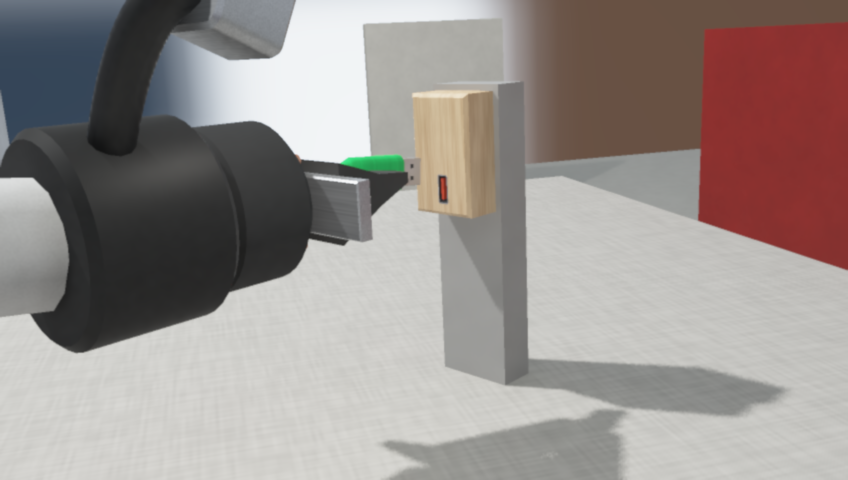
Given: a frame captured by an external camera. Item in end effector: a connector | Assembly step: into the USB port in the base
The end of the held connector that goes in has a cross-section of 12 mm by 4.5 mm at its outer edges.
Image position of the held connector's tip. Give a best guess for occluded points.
(417, 171)
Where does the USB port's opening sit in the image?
(442, 189)
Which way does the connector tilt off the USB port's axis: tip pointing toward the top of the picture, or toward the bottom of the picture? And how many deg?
down, 5°
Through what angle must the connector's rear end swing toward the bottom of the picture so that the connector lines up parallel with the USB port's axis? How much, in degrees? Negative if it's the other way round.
5
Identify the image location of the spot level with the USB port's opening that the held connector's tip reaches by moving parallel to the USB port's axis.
(436, 167)
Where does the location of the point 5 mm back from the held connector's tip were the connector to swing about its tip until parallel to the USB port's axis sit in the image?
(409, 172)
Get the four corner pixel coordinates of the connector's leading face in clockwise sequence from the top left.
(413, 157), (421, 157), (420, 184), (413, 183)
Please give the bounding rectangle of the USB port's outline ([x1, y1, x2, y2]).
[438, 175, 447, 203]
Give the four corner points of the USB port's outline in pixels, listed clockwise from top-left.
(438, 175), (446, 176), (447, 203), (439, 202)
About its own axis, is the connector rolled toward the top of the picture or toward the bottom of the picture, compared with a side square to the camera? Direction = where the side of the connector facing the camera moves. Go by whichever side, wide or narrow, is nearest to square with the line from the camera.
down
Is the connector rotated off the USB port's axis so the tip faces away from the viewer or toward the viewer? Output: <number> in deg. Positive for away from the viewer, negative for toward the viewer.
1
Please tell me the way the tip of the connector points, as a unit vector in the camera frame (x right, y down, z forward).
[0.69, -0.11, 0.72]
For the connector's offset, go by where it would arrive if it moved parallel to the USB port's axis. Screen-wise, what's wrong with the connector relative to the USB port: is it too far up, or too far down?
It's too far up on the screen.
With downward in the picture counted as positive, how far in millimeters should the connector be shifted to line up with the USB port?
+10.6 mm
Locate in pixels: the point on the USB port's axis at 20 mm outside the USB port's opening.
(412, 196)
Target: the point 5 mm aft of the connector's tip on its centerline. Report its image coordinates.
(409, 171)
